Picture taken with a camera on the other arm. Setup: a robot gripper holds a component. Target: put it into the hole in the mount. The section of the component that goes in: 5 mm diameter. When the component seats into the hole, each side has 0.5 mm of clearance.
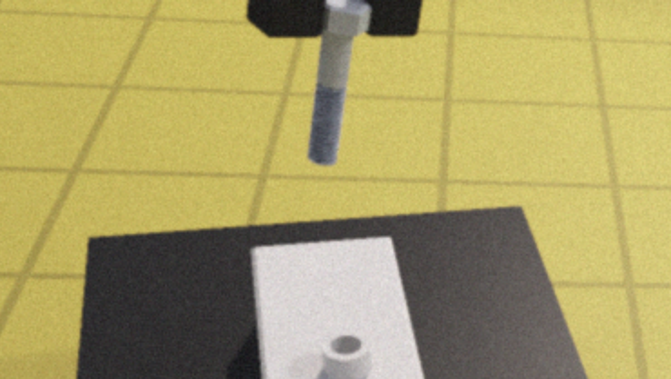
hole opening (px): (345, 344)
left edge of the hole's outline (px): (329, 346)
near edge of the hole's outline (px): (347, 354)
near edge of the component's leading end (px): (322, 166)
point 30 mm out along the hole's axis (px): (331, 208)
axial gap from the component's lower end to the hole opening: 38.7 mm
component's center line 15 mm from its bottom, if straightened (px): (312, 76)
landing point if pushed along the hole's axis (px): (341, 340)

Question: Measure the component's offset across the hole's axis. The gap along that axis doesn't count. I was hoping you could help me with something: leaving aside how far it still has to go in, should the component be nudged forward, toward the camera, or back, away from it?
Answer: forward

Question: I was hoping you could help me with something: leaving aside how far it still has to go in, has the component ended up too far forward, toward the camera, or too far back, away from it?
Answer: back

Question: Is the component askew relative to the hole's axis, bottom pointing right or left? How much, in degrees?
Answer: left, 12 degrees

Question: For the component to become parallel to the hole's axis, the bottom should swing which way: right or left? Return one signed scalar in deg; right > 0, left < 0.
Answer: 12

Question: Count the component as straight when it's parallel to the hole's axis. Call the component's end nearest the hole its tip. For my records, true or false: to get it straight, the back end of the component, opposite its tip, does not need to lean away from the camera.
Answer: True
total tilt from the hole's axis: 13 degrees
